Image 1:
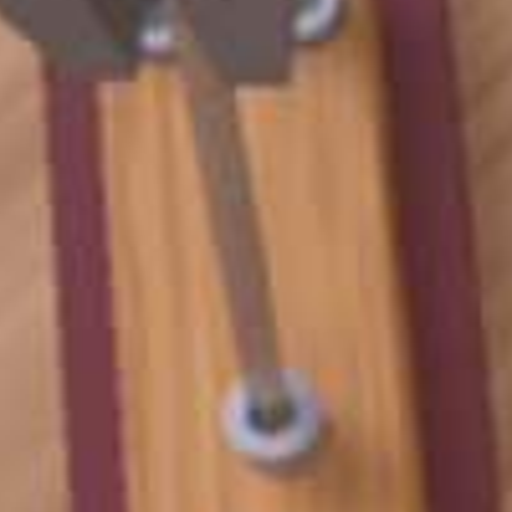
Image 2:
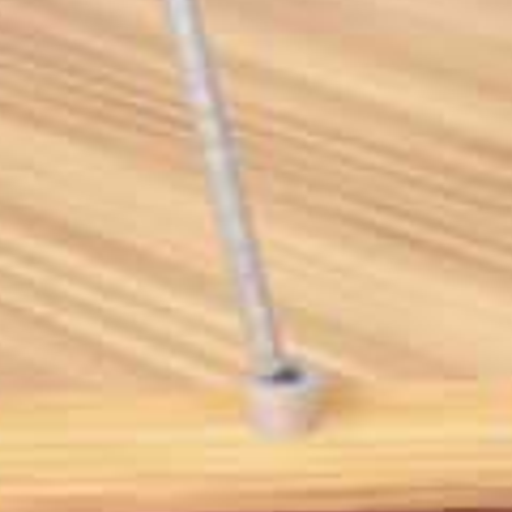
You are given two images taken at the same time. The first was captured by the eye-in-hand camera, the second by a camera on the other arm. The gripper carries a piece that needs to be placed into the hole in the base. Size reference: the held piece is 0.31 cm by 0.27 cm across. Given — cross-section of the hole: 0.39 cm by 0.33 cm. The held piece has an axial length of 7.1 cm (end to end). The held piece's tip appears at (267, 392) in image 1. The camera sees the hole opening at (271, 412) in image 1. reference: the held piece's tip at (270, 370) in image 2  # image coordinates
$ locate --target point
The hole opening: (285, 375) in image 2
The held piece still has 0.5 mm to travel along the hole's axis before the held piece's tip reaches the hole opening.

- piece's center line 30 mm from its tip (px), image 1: (210, 98)
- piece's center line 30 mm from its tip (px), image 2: (191, 46)
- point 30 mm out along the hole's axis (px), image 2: (293, 52)
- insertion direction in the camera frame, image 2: [-0.01, 0.95, 0.32]
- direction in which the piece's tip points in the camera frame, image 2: [0.24, 0.95, 0.20]
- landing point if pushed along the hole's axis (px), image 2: (270, 375)
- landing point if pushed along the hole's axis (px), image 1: (269, 395)
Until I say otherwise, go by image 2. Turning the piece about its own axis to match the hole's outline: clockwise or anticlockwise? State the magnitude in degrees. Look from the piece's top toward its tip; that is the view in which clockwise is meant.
Hard to tell from this view: probably between 5° clockwise and 24° anticlockwise. A closer look or another angle would help.
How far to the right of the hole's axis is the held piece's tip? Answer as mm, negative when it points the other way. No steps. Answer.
-1.3
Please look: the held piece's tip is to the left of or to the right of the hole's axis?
left
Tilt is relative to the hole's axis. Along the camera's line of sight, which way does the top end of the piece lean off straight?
Away from the camera
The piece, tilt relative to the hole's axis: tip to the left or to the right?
right
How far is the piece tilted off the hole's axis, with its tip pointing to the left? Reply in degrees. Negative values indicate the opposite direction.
-15
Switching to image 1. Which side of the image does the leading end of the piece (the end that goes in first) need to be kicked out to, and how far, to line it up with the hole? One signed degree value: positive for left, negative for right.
-5°
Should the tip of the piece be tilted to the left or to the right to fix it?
The tip should be tilted to the right.
